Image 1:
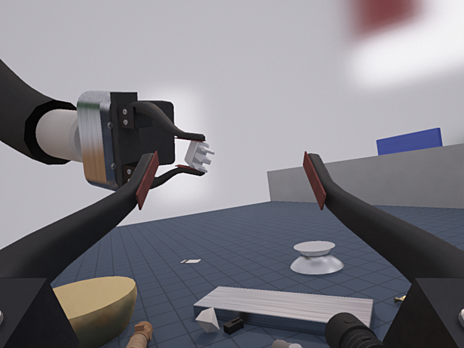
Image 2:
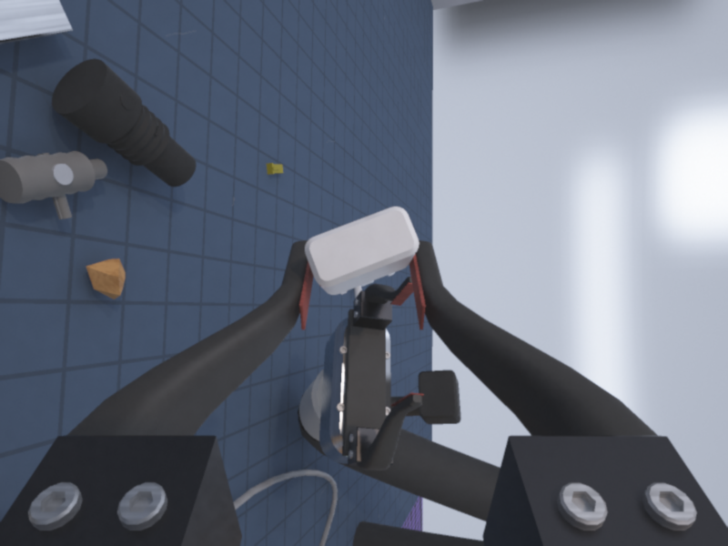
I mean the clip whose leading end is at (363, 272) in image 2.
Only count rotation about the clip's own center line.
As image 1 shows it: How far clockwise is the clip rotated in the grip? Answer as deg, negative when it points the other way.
+21.2
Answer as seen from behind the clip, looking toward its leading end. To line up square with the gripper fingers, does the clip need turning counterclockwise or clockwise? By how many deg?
21.2 degrees clockwise
